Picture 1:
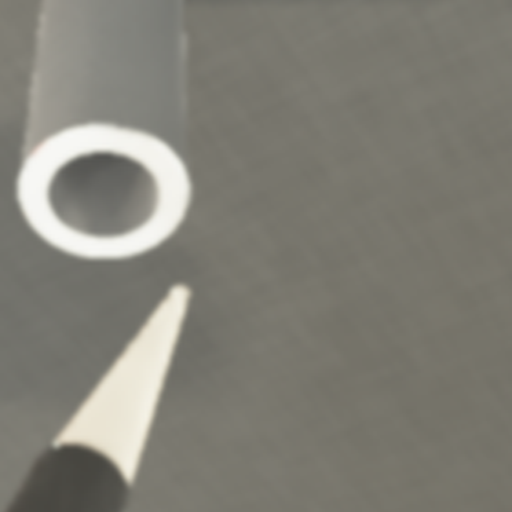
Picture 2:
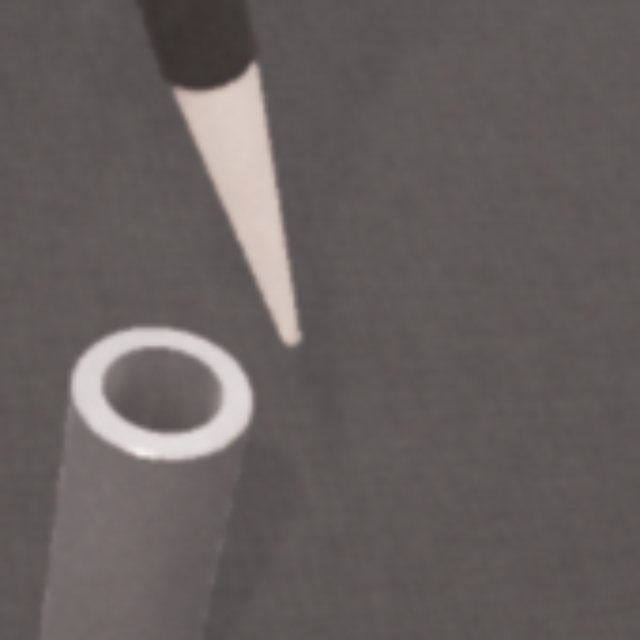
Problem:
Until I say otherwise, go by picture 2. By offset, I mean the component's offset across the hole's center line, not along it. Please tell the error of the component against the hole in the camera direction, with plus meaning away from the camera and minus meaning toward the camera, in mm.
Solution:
+8.5 mm

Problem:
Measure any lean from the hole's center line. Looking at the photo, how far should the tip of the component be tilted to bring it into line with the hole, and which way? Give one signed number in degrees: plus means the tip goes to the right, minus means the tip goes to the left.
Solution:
-19°

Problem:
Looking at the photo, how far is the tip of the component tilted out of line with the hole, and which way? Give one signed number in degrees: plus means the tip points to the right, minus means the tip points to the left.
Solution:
19°

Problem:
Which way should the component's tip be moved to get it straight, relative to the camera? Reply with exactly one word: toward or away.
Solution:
toward

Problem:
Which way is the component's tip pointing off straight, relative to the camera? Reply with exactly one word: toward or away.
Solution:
away

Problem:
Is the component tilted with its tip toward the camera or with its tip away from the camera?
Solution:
It's tilted 10° with its tip away from the camera.

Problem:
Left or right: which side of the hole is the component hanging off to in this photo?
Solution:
right

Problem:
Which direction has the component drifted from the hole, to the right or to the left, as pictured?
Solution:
It has drifted to the right.

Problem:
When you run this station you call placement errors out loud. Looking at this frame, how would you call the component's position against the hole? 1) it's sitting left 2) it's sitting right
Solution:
2
